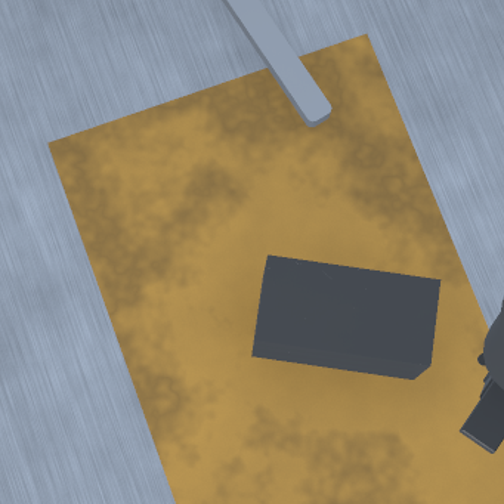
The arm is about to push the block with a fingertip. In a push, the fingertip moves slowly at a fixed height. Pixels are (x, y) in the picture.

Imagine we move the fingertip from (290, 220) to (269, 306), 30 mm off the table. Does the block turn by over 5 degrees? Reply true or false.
true
